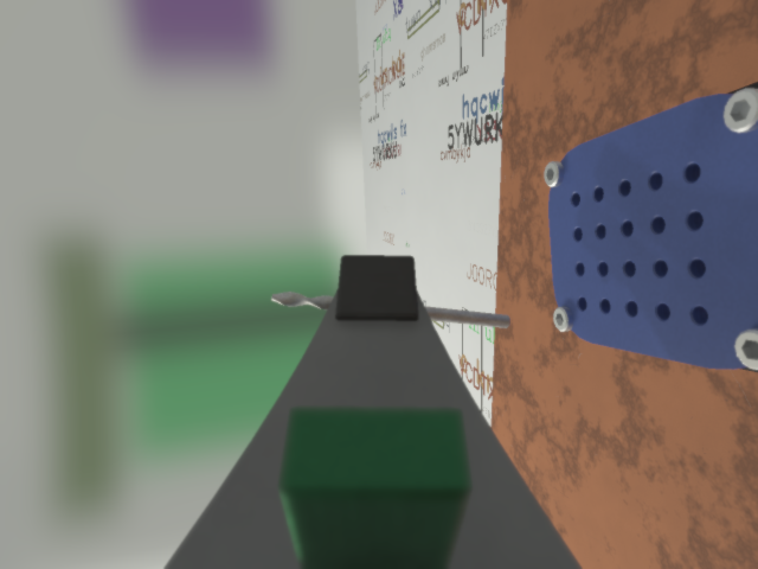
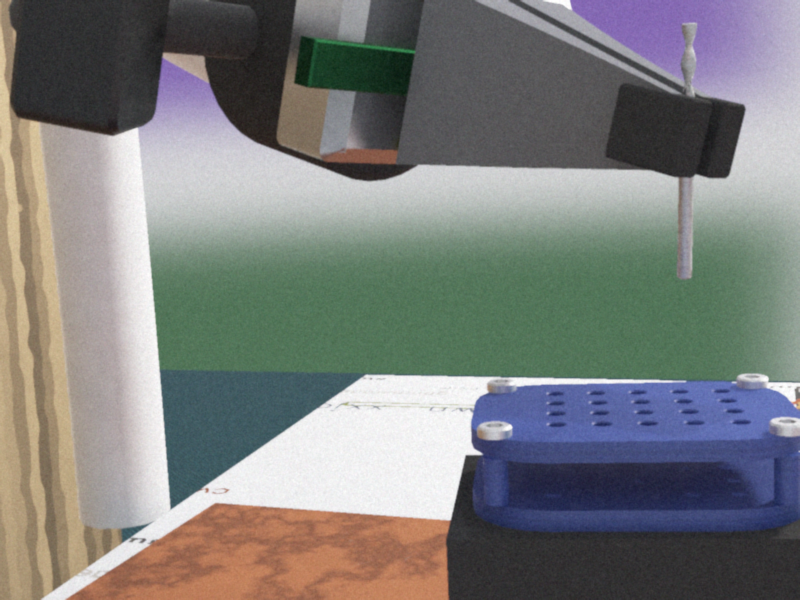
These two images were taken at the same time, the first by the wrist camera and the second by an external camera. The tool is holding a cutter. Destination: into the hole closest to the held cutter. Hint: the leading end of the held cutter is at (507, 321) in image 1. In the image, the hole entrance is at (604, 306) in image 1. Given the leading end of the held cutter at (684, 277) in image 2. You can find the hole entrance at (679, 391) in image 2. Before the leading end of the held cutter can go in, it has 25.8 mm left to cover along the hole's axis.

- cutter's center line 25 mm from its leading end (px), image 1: (408, 311)
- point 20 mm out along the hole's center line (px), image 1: (532, 314)
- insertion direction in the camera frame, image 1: [0.97, -0.09, 0.23]
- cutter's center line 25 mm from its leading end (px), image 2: (686, 168)
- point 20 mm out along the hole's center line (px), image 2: (678, 304)
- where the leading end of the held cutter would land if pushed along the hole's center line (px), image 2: (685, 390)
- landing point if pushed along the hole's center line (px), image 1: (601, 310)
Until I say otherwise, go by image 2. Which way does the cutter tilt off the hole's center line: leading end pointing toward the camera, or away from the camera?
away
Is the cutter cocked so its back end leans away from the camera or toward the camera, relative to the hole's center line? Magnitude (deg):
toward, 11°
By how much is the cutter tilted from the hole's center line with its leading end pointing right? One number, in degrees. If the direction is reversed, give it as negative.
-1
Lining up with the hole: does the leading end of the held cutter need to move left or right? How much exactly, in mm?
left, 1.4 mm
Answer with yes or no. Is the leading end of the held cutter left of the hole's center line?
no
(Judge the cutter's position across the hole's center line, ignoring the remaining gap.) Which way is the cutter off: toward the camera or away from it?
Away from the camera, 1.5 mm.
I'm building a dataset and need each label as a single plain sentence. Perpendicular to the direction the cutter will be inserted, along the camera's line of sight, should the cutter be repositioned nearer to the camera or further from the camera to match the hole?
It should be repositioned nearer to the camera.
